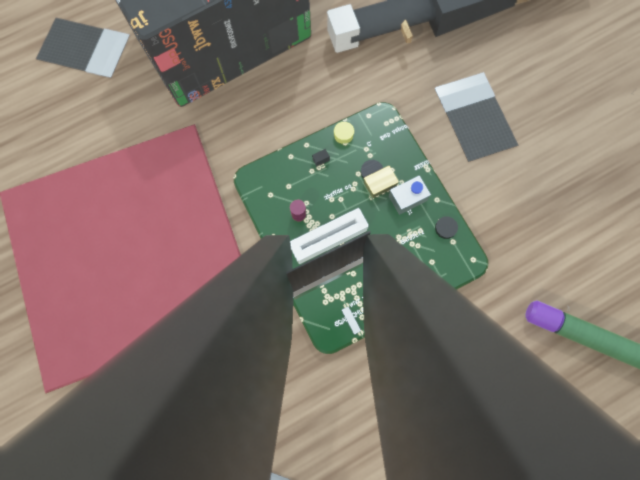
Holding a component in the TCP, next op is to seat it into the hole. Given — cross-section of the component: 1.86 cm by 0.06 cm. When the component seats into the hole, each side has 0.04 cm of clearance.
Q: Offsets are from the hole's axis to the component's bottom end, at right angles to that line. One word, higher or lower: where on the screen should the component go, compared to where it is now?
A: higher
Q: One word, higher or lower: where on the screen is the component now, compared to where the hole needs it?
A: lower
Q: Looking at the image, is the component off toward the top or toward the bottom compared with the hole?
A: It's off toward the bottom of the image.
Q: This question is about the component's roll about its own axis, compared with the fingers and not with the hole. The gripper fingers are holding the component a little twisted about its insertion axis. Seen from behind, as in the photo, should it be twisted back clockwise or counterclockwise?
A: Clockwise
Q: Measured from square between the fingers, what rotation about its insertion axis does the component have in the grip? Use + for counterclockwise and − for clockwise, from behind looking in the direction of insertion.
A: 27°
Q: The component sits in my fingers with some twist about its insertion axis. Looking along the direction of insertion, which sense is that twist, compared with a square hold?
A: Counterclockwise
